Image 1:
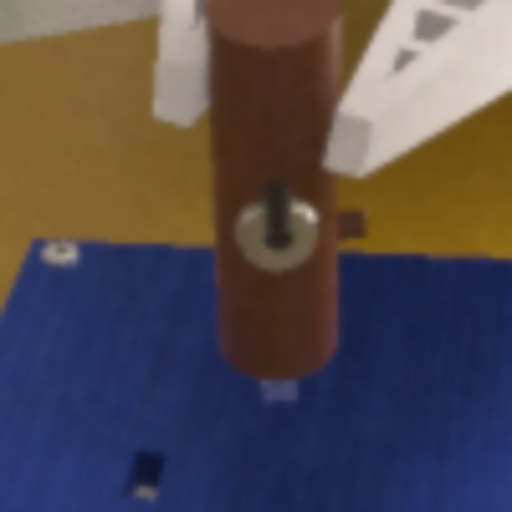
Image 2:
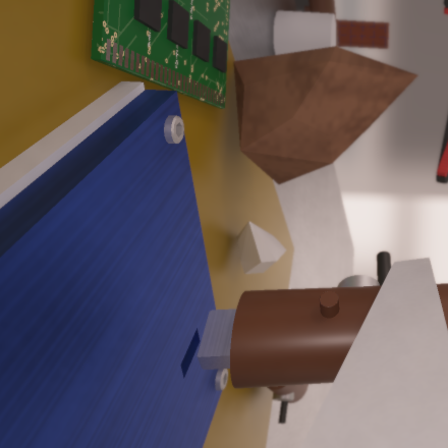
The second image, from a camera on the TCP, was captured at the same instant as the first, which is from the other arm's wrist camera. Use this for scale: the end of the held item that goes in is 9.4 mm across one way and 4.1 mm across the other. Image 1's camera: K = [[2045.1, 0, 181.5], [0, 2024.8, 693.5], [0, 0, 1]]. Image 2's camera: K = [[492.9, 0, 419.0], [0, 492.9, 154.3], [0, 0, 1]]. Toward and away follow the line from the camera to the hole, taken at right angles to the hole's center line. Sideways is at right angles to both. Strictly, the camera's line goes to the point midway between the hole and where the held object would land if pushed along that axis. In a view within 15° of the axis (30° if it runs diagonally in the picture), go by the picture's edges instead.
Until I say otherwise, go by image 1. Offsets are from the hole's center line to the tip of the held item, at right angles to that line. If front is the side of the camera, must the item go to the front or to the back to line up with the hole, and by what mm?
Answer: To the front, 7.1 mm.
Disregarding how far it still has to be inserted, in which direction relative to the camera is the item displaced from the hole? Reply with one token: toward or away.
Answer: away
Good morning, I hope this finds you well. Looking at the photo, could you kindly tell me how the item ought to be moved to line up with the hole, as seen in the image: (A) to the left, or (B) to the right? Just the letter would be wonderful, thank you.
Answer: A
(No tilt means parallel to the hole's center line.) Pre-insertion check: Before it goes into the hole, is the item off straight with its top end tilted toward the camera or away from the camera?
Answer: Its top end is tilted 3.6° toward the camera.
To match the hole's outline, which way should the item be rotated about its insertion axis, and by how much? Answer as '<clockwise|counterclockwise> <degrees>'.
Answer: clockwise 9.0
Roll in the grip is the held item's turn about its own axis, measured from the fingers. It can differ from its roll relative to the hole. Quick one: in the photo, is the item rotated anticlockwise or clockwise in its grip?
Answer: It's rotated anticlockwise in its grip.
